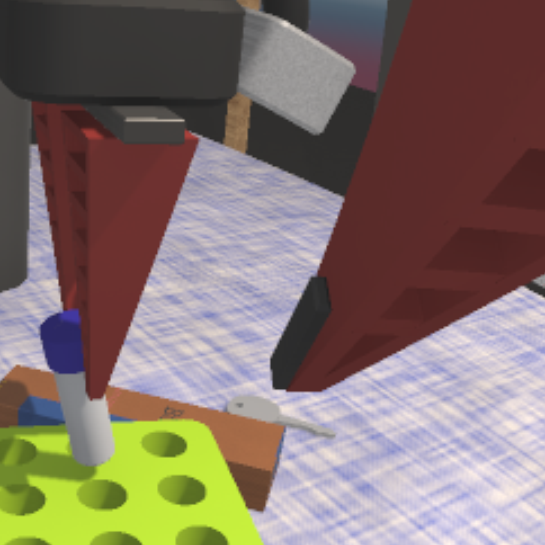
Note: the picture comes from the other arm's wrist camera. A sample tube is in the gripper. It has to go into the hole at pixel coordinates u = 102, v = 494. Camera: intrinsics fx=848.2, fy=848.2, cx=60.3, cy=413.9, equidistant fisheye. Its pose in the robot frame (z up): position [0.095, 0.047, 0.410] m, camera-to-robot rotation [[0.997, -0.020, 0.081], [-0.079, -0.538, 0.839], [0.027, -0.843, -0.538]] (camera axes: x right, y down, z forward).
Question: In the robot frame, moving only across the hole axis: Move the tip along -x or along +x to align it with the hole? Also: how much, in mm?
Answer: +x, 2 mm
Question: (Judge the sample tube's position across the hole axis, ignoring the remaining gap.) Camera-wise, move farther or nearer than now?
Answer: Nearer
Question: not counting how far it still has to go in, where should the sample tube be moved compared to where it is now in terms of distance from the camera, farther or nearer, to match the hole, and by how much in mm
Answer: nearer, 12 mm
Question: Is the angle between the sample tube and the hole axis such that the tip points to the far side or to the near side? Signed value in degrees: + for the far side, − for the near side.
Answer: 9
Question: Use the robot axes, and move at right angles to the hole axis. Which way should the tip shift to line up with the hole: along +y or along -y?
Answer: -y
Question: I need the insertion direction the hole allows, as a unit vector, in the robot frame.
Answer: [0.00, 0.00, -1.00]
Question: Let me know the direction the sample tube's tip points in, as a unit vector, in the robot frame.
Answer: [0.21, 0.12, -0.97]
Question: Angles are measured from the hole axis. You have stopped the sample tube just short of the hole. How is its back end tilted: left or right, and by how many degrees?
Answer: Left, 11°
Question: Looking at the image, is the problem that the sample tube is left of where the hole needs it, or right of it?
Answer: It's left of it.
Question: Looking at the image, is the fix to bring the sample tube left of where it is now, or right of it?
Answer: The fix is to bring it right.
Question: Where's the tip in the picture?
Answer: (94, 452)
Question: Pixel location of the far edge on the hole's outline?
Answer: (103, 479)
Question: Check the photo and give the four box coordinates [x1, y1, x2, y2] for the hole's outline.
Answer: [76, 479, 127, 510]
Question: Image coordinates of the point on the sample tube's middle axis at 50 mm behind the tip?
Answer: (69, 333)
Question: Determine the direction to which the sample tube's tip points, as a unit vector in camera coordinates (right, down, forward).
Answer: [0.18, 0.75, 0.64]
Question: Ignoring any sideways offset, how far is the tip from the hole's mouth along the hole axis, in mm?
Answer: 9 mm
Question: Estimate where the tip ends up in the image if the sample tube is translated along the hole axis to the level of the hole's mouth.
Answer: (93, 473)
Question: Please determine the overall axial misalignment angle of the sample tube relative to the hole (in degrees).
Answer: 14 degrees
